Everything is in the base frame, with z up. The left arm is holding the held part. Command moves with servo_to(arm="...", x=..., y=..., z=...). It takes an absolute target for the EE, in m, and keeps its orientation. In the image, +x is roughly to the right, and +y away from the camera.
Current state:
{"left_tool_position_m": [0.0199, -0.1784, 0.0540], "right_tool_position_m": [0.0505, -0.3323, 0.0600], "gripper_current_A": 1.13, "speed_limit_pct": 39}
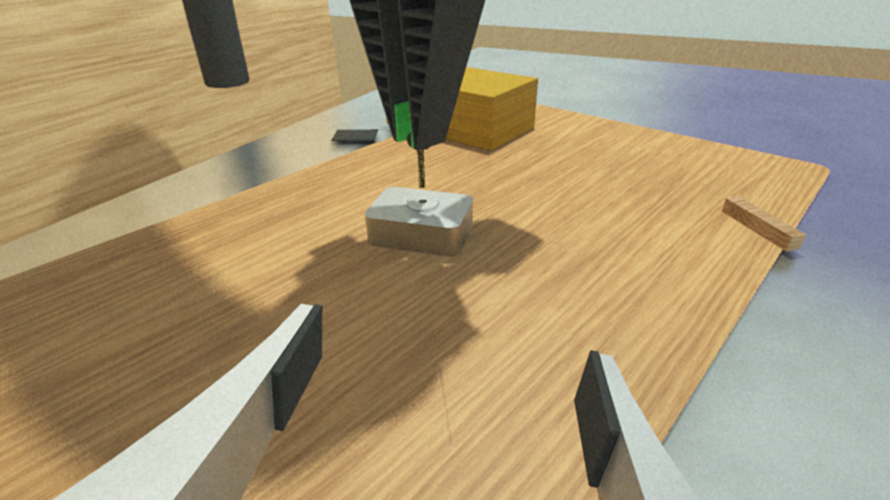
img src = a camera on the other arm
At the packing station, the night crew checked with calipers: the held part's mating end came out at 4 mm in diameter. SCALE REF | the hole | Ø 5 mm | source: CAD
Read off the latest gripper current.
1.13 A
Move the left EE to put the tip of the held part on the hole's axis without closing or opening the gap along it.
servo_to(arm="left", x=0.0199, y=-0.1784, z=0.0540)
